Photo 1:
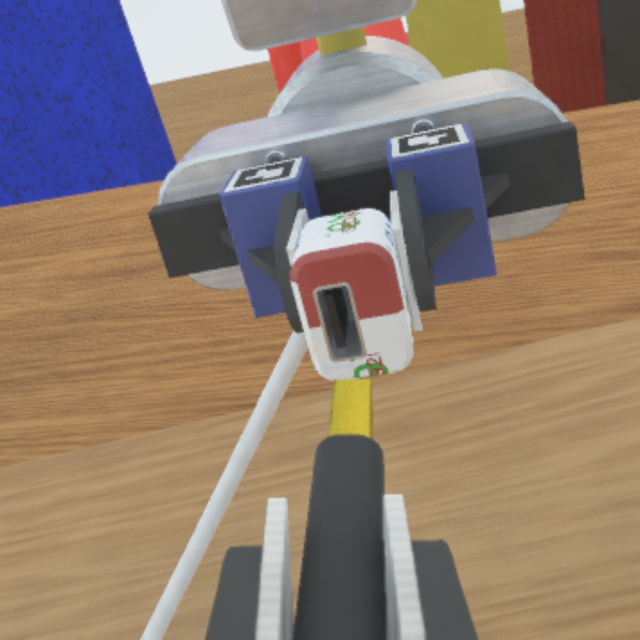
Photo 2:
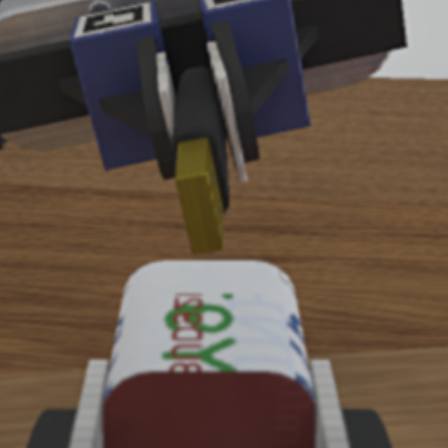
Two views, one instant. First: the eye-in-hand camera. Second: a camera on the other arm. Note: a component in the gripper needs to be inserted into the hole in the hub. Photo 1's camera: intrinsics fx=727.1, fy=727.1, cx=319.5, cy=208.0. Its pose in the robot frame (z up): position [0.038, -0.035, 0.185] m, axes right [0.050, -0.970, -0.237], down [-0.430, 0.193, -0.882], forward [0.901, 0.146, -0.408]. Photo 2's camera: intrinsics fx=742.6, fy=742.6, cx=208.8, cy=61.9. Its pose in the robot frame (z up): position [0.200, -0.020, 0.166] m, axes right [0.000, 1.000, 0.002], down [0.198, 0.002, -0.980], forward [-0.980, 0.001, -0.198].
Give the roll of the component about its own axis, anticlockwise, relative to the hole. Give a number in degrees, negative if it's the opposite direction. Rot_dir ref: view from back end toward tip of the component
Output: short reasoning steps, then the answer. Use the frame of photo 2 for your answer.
Across its tip, its midline runs from [183, 218] to [216, 212]
Matched to the hole, that would run from [183, 215] to [216, 215]
So it's rolled about 11° clockwise
Answer: -11

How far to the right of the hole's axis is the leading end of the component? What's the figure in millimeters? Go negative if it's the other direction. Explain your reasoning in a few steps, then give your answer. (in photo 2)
Tip at [199, 215], hole at [229, 361]
Gap along the axis ≈ 27.5 mm
Pushed straight in, it lands at [196, 351]
Its miss has a component of 33.2 px to the left
Scale that way ≈ 10.03 px/mm
Offset = 33.2 / 10.03 = 3.3 mm
Answer: -3.3

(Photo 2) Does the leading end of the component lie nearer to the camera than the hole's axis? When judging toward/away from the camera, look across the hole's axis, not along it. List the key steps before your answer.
Photo 2: tip at [199, 215], hole at [229, 361]
Photo 1: tip at [354, 421], hole at [340, 323]
Let g be the gap along the axis, d the offset away from photo 2's camera, and s the offset to the right in photo 2
s ≈ -3.3 mm
In photo 2 it looks 18.4 mm out along the axis: 0.63 g - 0.77 d - 0.03 s = 18.4
In photo 1 it looks 11.4 mm out along the axis: 0.48 g + 0.84 d + 0.26 s = 11.4
Solving: g = 27.6 mm, d = -1.2 mm
Answer: Yes

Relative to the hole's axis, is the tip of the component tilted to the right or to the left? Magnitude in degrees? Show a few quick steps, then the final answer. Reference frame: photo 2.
Tip at [199, 215]
30 mm back along its center line: [201, 130]
If it were straight, that would be at [201, 130]
The difference has a component of 0.0 px to the right
At about 5.77 px/mm, that's 0.0 / 5.77 = 0.0 mm
Its back end leans asin(0.0 / 30) = 0° that way
Answer: 0 degrees
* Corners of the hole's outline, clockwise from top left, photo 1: [315, 290], [346, 285], [363, 354], [333, 359]
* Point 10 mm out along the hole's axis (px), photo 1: [336, 357]
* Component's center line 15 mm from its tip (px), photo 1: [349, 512]
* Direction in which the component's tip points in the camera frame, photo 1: [0.07, -0.34, 0.94]
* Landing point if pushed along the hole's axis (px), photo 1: [359, 312]
